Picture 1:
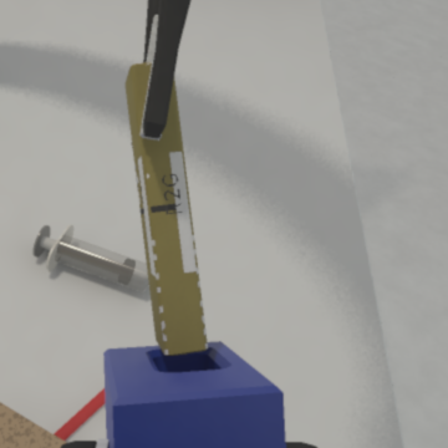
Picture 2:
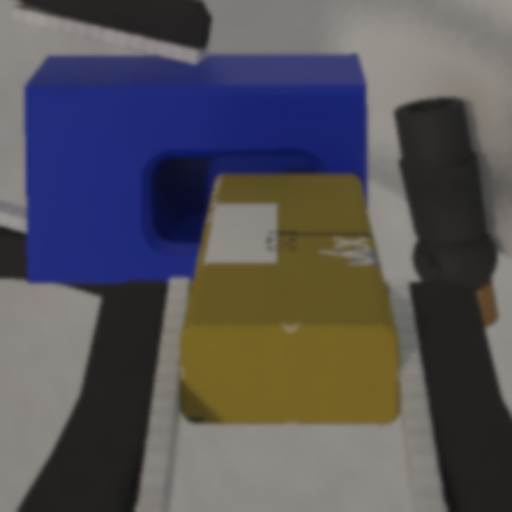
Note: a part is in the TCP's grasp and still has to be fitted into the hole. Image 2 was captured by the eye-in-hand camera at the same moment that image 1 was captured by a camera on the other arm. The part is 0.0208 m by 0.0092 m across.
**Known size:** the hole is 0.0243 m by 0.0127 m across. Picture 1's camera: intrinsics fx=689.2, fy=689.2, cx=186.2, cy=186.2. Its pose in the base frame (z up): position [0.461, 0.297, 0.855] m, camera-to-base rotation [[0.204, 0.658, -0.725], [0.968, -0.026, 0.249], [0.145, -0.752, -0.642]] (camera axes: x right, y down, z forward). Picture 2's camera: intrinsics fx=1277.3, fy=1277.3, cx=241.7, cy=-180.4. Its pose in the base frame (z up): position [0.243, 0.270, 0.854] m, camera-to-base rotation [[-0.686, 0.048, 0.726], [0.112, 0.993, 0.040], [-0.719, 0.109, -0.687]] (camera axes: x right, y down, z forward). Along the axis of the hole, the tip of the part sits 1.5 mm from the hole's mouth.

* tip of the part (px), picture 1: (180, 345)
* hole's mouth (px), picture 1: (186, 358)
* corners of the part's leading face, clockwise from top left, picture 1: (155, 340), (193, 334), (209, 350), (165, 357)
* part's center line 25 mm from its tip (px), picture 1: (166, 232)
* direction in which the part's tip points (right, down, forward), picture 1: [0.12, 0.99, -0.04]
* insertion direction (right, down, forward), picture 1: [0.04, 1.00, -0.06]
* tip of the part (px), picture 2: (287, 206)
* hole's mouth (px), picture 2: (235, 203)
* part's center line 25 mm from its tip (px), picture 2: (288, 259)
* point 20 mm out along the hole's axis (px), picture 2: (230, 256)
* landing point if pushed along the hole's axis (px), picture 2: (287, 202)
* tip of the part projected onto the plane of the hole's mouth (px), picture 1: (180, 352)
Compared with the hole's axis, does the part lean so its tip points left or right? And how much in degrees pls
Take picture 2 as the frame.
1° right
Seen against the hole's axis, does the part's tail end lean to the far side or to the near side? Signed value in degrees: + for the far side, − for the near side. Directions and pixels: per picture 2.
-5
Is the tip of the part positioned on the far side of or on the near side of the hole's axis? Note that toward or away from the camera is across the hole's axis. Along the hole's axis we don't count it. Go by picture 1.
far side
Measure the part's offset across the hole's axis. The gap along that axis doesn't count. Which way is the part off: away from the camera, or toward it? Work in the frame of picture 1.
away
